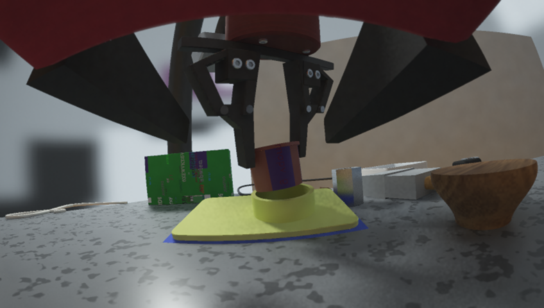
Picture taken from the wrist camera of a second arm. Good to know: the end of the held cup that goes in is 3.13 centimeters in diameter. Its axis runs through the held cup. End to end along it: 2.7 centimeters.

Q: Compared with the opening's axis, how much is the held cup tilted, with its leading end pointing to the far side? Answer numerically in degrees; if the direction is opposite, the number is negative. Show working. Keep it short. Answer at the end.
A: If it were straight, the held cup would be seen about 75° from end-on
It's seen about 83° from end-on
Its tail end leans 83 - 75 = 8° to the far side, so its leading end points to the near side
Final answer: -8
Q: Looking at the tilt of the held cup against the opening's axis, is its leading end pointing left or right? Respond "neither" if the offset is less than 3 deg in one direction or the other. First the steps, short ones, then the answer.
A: Leading end at (279, 186)
20 mm back along its center line: (273, 156)
If it were straight, that would be at (276, 156)
The difference has a component of 3.0 px left
At about 1.53 px/mm, that's 3.0 / 1.53 = 2.0 mm
Its tail end leans asin(2.0 / 20) = 6° that way, so its leading end points right
Final answer: Right
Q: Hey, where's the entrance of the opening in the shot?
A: (282, 190)
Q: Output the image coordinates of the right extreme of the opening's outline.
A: (309, 188)
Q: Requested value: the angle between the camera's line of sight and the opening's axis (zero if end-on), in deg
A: 74 deg
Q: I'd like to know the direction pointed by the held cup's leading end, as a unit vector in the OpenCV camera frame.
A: [0.19, 0.98, -0.03]
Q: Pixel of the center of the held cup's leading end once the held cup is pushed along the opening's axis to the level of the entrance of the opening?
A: (279, 190)
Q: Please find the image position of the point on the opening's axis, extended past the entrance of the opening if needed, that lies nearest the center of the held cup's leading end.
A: (282, 186)
